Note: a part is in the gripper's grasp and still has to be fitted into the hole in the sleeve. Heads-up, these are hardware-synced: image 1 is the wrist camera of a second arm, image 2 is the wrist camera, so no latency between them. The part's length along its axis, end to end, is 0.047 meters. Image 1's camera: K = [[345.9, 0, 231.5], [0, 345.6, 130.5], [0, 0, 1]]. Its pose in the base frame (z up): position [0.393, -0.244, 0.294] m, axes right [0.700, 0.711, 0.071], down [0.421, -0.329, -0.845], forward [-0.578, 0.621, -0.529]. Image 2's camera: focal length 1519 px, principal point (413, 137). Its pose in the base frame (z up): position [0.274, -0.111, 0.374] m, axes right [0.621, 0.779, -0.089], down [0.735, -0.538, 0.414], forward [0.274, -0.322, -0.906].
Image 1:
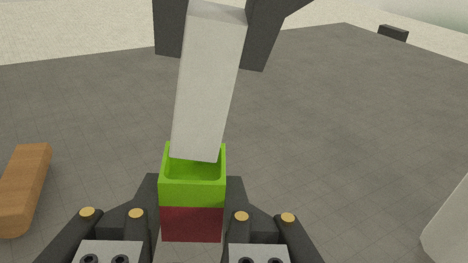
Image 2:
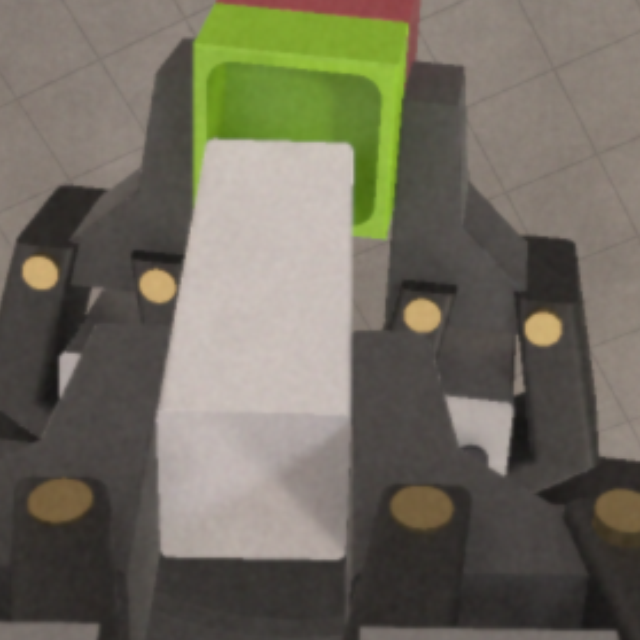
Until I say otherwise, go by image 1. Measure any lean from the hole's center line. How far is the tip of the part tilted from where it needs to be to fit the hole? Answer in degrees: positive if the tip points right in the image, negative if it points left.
-7°
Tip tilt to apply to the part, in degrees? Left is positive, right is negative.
-7°
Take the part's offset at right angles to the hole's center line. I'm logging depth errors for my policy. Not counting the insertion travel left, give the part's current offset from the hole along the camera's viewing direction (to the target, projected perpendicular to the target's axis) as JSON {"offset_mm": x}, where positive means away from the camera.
{"offset_mm": -2.4}
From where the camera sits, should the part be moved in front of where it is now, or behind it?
behind
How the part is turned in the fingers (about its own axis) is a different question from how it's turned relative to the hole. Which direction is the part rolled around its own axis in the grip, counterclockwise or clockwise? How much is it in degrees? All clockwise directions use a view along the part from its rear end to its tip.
0°
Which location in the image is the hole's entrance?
(194, 160)
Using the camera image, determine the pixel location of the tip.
(194, 145)
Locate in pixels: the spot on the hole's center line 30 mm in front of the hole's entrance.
(194, 89)
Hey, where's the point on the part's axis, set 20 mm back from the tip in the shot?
(202, 95)
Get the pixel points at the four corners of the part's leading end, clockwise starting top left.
(173, 128), (216, 134), (216, 163), (168, 157)
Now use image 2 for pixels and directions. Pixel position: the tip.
(278, 204)
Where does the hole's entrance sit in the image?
(292, 145)
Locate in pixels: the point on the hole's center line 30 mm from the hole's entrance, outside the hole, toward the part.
(242, 291)
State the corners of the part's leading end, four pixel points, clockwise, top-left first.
(205, 138), (353, 143), (348, 266), (207, 262)
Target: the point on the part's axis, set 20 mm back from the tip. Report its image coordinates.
(269, 307)
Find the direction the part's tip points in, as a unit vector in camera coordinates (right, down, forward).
[-0.03, -0.47, 0.88]
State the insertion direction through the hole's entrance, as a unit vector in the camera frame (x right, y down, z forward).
[0.09, -0.48, 0.87]
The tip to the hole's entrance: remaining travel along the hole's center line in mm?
9.2 mm
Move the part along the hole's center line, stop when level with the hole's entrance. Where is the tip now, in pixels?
(292, 163)
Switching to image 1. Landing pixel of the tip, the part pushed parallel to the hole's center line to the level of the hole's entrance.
(193, 165)
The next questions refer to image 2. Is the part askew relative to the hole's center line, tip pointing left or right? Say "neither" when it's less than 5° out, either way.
Left
